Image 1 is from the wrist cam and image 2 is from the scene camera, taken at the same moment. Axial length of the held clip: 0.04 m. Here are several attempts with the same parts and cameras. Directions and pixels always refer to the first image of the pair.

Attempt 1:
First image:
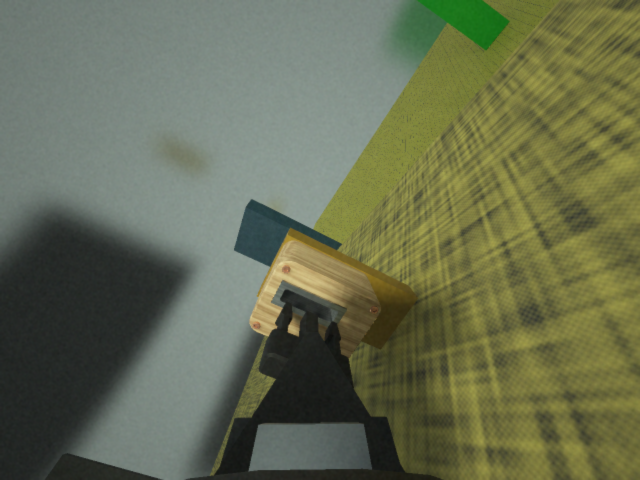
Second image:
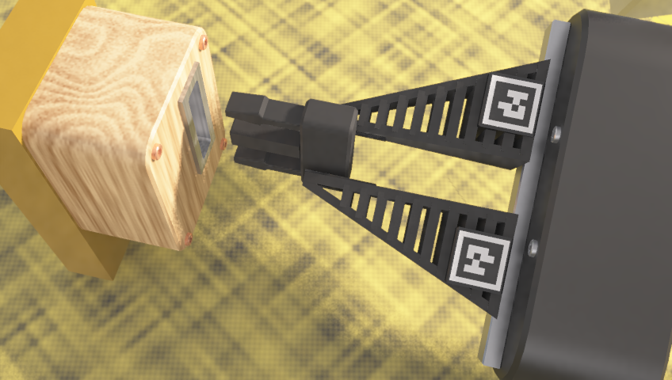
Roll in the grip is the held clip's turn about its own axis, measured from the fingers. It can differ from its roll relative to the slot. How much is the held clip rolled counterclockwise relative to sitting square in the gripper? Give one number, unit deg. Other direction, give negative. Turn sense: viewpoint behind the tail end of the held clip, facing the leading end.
-27
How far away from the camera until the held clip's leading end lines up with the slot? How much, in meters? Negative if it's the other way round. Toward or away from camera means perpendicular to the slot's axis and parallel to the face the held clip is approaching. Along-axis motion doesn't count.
0.0000
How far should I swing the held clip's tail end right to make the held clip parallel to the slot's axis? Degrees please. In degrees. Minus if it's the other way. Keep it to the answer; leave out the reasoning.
0
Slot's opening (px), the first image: [309, 306]
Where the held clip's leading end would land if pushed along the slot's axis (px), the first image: [309, 306]

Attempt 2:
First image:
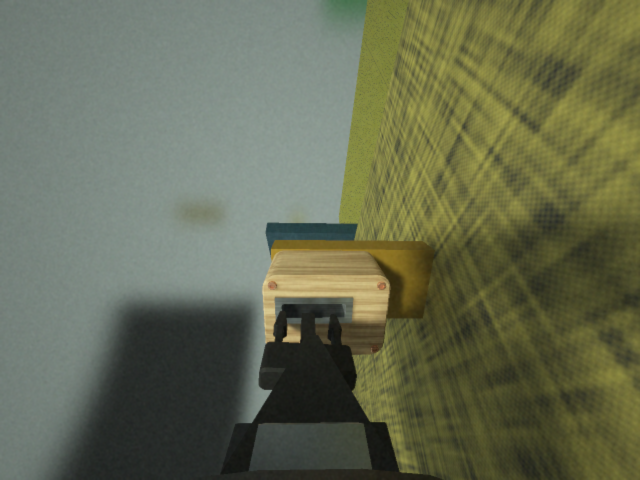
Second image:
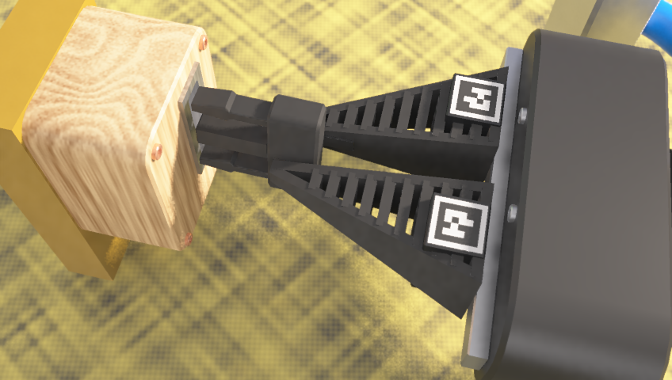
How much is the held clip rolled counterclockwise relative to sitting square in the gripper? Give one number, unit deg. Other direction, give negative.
-5
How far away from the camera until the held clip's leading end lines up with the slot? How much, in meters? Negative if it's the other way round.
-0.0040
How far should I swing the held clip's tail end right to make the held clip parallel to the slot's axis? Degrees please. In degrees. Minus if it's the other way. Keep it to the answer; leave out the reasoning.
-1
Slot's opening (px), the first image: [314, 310]
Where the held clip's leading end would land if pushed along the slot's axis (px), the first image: [307, 317]

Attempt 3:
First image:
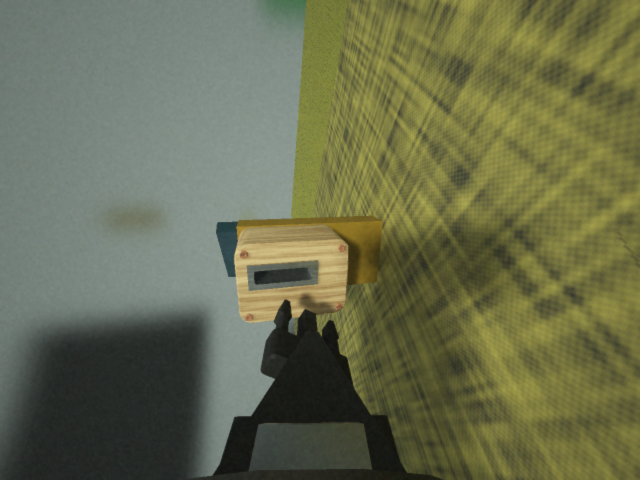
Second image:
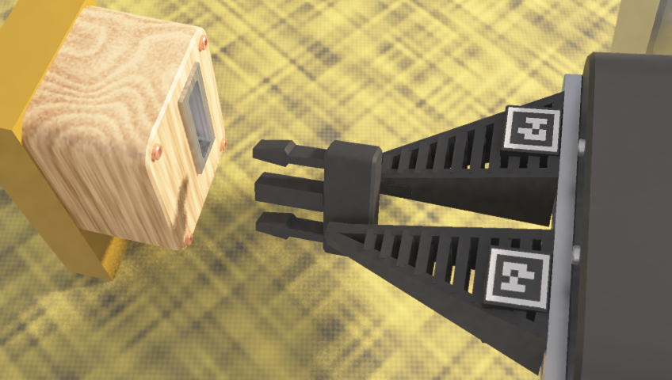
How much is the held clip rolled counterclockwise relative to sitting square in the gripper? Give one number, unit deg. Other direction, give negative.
-30
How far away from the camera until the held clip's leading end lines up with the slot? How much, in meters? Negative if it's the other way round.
-0.0153
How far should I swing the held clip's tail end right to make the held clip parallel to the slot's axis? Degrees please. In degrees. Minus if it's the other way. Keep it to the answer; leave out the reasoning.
9
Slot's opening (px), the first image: [284, 275]
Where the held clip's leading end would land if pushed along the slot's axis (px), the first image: [300, 294]

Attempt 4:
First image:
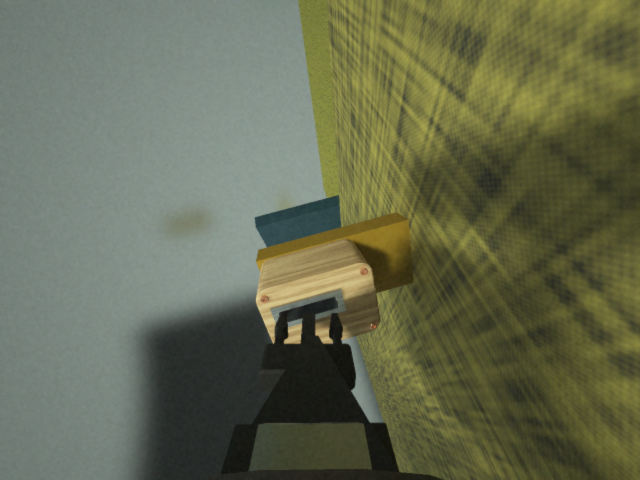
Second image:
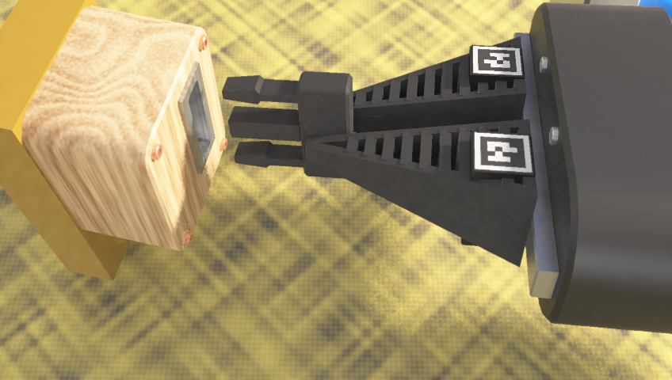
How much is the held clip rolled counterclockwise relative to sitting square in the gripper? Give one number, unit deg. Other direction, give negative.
0
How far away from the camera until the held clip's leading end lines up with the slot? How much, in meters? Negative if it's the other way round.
0.0022
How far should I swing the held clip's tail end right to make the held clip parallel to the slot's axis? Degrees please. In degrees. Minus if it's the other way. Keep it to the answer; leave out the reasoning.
6
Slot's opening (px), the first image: [309, 310]
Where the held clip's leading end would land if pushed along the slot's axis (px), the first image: [307, 307]

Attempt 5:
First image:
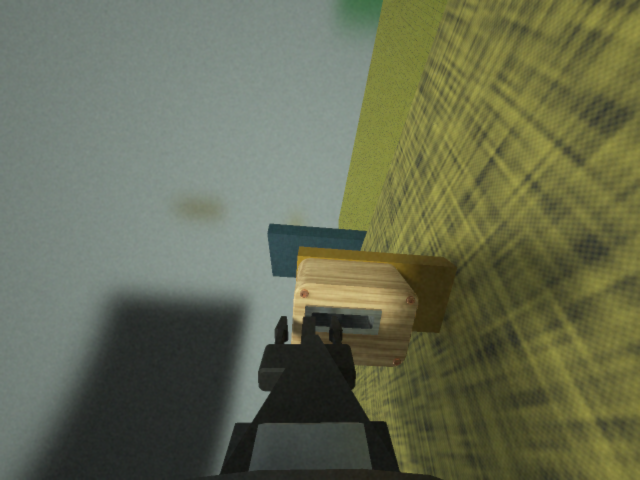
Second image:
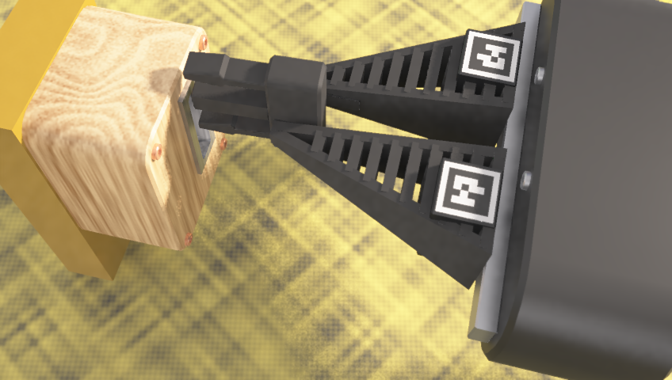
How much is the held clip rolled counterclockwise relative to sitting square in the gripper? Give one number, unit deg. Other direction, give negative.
0
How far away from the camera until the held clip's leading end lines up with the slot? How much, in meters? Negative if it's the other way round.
0.0015
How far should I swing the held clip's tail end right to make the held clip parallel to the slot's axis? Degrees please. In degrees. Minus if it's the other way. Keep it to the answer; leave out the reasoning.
0
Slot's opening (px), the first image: [342, 320]
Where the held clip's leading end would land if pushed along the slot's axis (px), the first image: [309, 321]

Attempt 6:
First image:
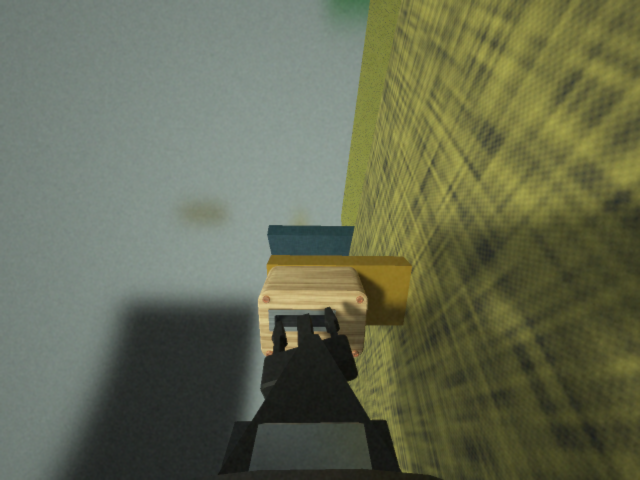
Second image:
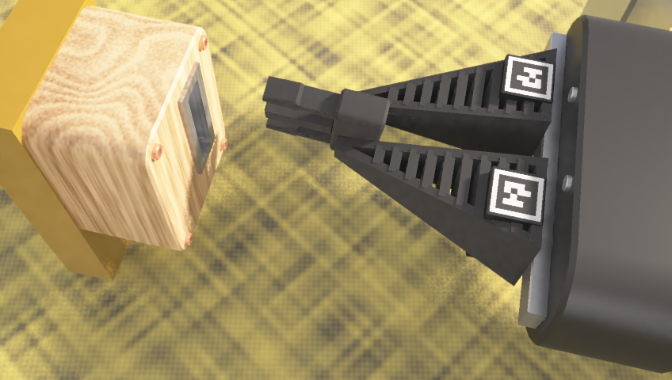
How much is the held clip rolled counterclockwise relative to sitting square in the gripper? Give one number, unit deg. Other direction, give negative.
15
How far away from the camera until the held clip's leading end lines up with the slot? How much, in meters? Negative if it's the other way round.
0.0144
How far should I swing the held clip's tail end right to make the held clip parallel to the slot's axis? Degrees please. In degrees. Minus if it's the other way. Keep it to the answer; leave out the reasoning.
-5
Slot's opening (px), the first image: [302, 321]
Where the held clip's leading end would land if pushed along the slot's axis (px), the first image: [306, 301]
